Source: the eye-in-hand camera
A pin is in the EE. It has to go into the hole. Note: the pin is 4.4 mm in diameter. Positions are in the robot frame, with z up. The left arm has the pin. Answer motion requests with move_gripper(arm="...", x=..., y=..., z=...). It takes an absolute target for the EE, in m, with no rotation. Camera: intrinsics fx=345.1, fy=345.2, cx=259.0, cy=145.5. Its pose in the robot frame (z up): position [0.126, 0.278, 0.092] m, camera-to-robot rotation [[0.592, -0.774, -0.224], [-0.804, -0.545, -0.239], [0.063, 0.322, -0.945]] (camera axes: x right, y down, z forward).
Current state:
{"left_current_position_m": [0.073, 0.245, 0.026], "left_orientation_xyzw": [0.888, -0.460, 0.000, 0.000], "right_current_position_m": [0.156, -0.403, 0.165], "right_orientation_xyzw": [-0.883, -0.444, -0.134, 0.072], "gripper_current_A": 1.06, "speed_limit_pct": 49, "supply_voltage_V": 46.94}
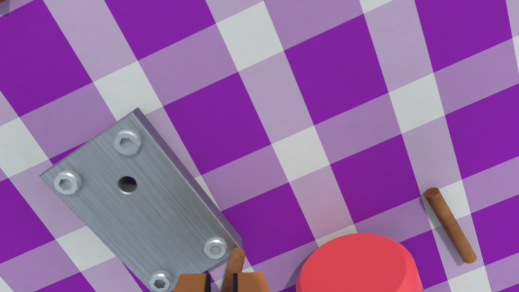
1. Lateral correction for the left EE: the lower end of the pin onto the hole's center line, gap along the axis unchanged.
move_gripper(arm="left", x=0.074, y=0.282, z=0.026)
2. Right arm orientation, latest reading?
[-0.883, -0.444, -0.134, 0.072]
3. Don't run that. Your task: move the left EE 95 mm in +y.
move_gripper(arm="left", x=0.073, y=0.340, z=0.026)
